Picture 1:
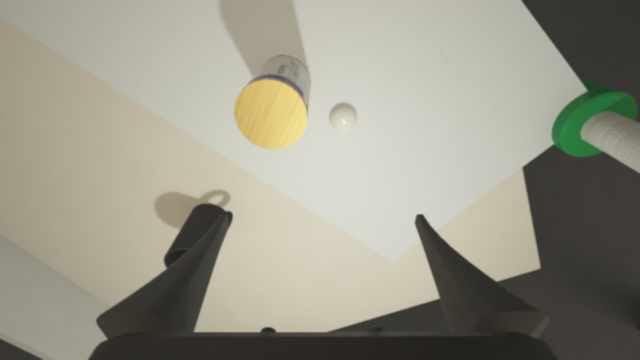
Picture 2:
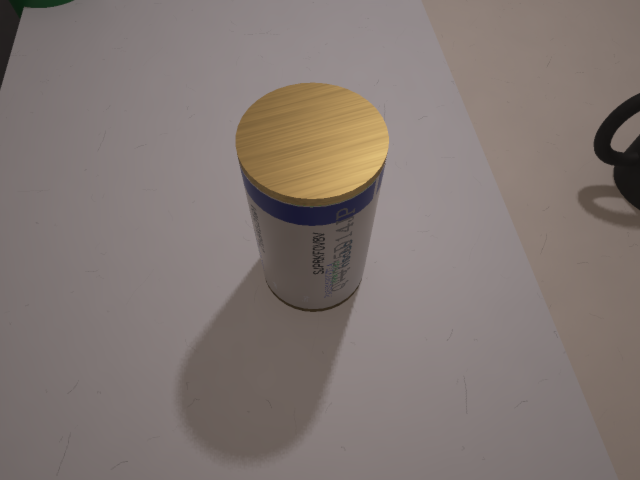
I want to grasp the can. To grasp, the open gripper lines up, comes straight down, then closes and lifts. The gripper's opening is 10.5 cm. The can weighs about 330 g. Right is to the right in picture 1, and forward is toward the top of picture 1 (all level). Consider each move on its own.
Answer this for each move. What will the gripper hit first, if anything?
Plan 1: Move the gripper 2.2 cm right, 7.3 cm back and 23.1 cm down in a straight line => Nothing
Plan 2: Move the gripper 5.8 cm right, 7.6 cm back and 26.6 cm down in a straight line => The table
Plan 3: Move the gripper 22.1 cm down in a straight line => The can
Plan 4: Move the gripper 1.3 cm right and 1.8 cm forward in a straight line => Nothing
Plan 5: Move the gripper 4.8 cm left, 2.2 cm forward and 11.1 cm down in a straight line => Nothing
